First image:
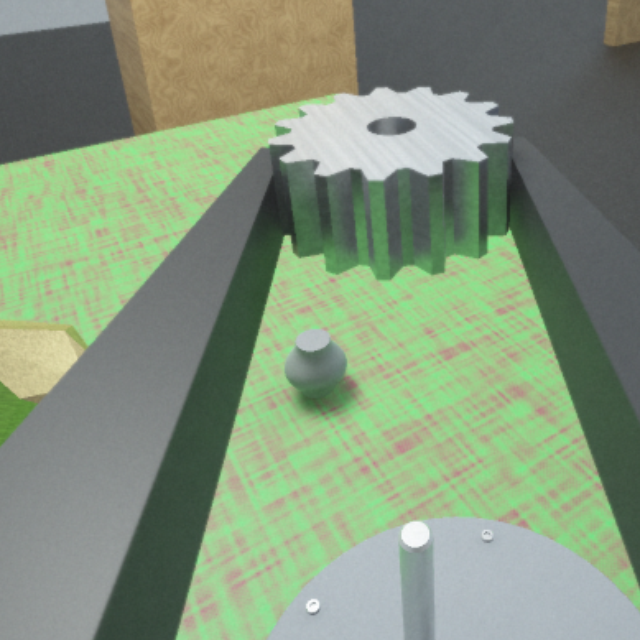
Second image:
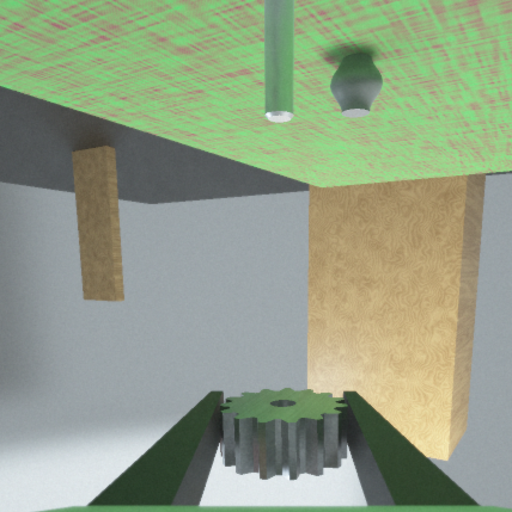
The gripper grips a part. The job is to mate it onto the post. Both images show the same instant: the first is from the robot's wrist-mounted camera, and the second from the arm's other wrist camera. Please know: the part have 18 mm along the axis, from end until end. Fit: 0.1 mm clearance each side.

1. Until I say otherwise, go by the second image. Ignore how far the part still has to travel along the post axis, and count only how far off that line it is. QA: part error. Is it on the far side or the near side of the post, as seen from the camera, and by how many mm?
Far side, 1.0 mm
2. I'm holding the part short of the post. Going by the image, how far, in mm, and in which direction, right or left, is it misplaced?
1.1 mm, right
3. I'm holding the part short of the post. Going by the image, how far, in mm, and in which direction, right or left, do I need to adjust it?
1.1 mm, left
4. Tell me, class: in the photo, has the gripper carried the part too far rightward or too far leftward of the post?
It has carried it too far rightward.
